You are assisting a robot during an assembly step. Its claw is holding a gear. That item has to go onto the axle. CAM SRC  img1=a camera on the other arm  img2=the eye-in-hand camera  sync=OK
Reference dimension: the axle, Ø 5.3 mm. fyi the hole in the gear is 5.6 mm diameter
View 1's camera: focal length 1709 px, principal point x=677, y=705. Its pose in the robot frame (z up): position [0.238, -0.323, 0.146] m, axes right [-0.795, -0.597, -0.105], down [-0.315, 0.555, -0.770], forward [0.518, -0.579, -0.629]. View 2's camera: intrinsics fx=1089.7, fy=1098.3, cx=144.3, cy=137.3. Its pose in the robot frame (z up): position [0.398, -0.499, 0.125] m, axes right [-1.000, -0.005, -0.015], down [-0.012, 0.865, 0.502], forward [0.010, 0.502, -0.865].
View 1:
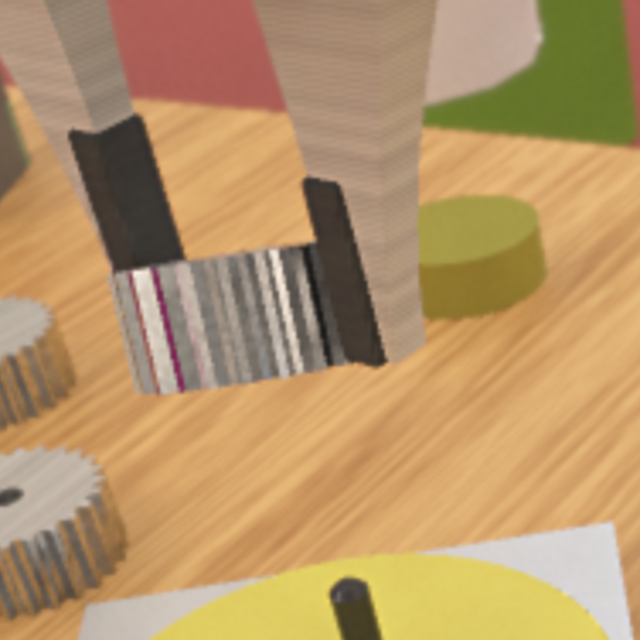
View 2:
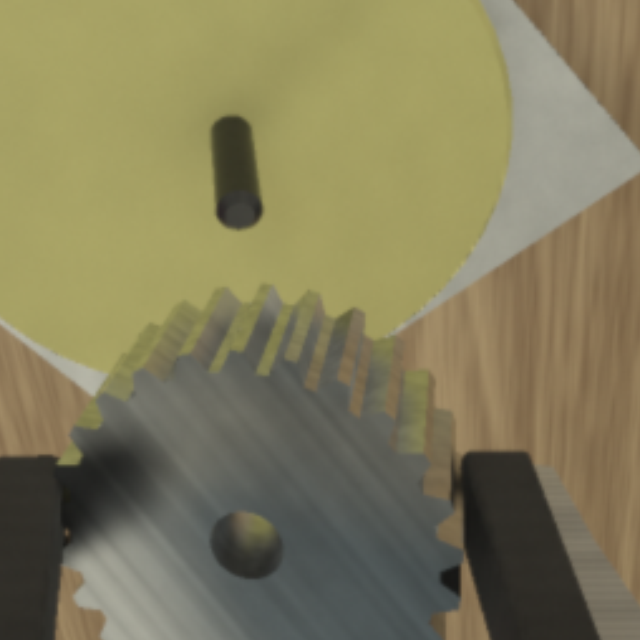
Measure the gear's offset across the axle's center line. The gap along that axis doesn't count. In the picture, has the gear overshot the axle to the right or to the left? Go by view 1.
It has overshot to the left.
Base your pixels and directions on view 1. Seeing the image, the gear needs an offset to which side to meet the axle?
The right
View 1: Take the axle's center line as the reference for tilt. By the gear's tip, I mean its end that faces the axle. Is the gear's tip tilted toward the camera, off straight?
Yes.
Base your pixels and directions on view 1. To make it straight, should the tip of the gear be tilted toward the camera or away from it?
The tip should be tilted 21.2° away from the camera.
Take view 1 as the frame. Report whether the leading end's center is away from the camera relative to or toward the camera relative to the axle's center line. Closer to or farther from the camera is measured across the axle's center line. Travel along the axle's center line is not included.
Toward
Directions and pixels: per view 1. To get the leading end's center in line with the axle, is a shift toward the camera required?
No
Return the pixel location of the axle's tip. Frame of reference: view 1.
x=346, y=584
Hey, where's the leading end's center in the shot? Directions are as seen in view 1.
x=274, y=367
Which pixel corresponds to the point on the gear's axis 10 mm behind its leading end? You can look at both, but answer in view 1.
x=254, y=278
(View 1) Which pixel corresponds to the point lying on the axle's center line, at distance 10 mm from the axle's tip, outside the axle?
x=328, y=517
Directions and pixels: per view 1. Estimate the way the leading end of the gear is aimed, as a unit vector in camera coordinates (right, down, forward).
[0.15, 0.94, 0.30]
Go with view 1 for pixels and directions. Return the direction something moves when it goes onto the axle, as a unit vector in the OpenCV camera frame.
[0.10, 0.77, 0.63]
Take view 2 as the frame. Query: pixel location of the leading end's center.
x=274, y=455
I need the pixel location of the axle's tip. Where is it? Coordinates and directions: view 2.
x=239, y=215
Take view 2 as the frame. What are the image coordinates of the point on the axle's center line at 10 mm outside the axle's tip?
x=245, y=271
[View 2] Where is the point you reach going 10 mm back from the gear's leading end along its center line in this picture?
x=253, y=523
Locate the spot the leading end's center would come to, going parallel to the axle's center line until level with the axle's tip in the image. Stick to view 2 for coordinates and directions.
x=248, y=235
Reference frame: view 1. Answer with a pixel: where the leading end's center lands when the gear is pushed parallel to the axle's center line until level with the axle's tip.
x=338, y=597
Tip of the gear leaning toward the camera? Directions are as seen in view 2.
No
